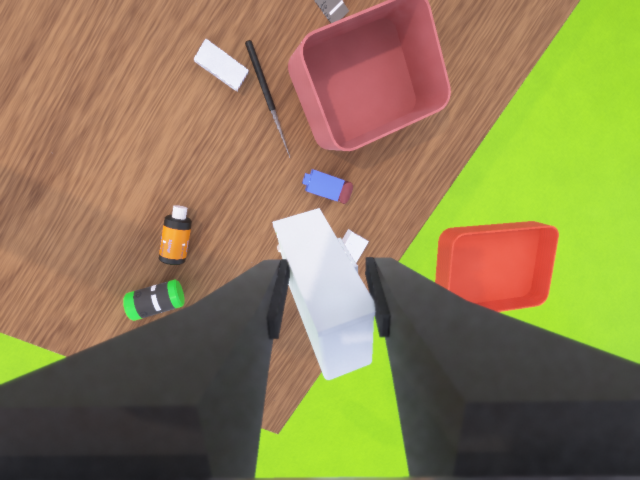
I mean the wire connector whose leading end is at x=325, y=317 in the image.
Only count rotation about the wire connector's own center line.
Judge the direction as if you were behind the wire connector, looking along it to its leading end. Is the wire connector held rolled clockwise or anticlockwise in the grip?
anticlockwise

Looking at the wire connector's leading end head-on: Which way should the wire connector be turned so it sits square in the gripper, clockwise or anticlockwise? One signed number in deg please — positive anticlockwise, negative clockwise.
20

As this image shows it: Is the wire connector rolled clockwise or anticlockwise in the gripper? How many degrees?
20° anticlockwise
